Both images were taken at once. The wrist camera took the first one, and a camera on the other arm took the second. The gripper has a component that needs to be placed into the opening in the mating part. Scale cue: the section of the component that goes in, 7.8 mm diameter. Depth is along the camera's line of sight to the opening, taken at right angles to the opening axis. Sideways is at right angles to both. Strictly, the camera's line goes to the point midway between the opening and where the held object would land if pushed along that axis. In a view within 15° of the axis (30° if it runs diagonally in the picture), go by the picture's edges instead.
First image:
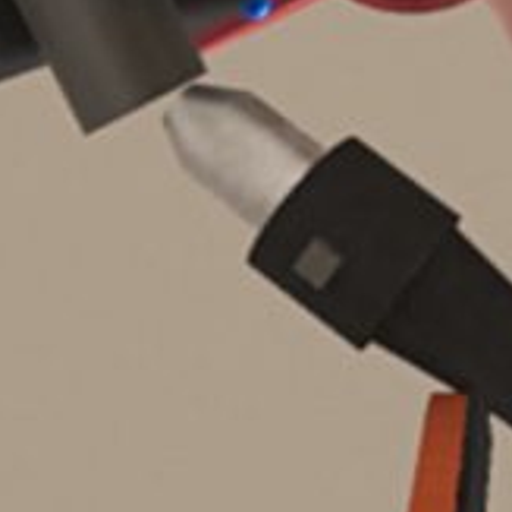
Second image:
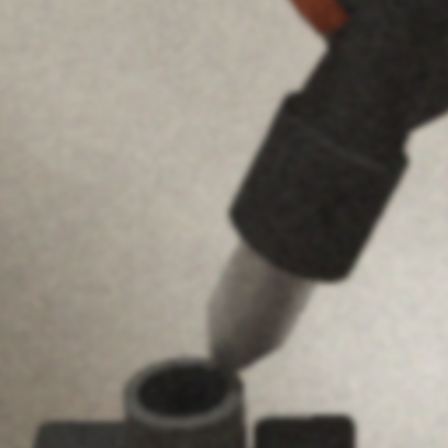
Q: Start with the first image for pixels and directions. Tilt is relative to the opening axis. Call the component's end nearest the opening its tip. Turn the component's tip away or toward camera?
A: toward
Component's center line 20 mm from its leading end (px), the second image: (329, 163)
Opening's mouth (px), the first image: (147, 103)
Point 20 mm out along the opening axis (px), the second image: (163, 187)
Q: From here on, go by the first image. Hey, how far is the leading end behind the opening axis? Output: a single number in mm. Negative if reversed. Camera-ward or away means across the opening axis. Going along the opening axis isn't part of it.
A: -4
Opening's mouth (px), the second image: (183, 390)
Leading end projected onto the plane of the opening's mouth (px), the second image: (228, 368)
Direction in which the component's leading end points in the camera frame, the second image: [-0.39, 0.88, 0.26]
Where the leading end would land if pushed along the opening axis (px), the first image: (174, 90)
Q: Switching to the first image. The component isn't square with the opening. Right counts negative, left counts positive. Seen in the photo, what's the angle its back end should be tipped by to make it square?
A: 23°
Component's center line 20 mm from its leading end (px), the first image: (379, 256)
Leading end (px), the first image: (180, 103)
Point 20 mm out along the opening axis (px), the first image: (259, 321)
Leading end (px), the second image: (227, 358)
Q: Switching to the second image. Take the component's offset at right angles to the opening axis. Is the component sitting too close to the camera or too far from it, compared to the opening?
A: Too far
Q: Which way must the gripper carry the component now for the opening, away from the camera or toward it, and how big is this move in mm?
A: Toward the camera, 3 mm.
